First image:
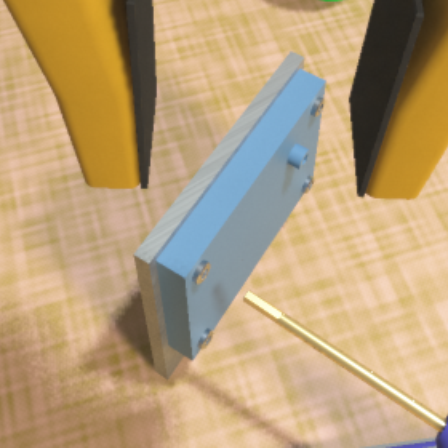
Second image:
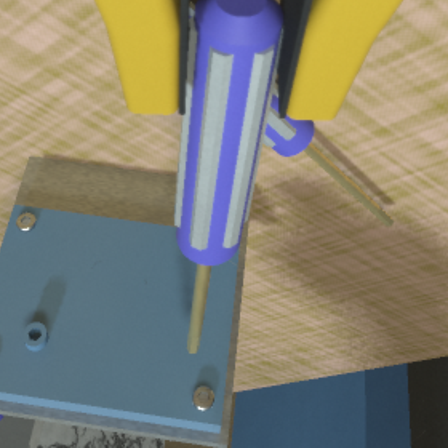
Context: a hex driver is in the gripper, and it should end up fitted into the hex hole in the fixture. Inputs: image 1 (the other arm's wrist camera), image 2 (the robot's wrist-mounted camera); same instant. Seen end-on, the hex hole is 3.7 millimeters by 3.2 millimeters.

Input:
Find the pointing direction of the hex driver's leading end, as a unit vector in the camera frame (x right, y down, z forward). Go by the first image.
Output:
[-0.83, -0.47, 0.29]
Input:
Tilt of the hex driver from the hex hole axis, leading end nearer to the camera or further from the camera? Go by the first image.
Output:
Nearer
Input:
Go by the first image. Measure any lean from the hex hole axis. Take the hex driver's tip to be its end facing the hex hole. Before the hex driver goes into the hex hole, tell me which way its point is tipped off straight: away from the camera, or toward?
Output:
Toward
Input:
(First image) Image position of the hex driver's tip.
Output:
(245, 295)
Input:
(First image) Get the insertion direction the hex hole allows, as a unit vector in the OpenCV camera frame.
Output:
[-0.85, -0.40, 0.35]
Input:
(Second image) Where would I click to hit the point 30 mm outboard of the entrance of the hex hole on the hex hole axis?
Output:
(19, 293)
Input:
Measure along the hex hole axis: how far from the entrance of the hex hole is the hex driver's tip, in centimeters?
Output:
0.70 cm
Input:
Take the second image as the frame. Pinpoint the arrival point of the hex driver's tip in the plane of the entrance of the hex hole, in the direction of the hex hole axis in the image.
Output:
(192, 356)
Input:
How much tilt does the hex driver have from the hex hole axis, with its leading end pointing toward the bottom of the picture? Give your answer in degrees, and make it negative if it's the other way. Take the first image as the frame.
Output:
-3
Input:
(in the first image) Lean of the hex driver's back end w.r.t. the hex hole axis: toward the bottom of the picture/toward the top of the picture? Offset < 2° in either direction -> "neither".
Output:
Down
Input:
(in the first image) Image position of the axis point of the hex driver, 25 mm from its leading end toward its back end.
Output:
(332, 352)
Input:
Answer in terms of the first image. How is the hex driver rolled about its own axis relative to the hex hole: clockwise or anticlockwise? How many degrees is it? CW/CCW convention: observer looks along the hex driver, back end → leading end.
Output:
Hard to tell from this view: probably between 9° clockwise and 22° anticlockwise. A closer look or another angle would help.
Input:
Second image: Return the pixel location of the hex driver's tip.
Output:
(192, 348)
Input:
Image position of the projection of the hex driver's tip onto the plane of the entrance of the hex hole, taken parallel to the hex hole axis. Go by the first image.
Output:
(222, 281)
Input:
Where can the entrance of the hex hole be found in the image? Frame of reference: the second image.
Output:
(34, 334)
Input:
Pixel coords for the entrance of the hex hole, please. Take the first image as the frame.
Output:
(304, 159)
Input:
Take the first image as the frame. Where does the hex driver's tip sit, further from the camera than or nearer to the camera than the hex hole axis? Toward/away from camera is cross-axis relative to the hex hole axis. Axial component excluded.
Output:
Nearer
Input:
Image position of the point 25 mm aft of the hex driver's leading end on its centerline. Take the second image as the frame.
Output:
(198, 305)
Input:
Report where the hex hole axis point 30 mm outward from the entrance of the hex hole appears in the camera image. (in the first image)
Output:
(402, 209)
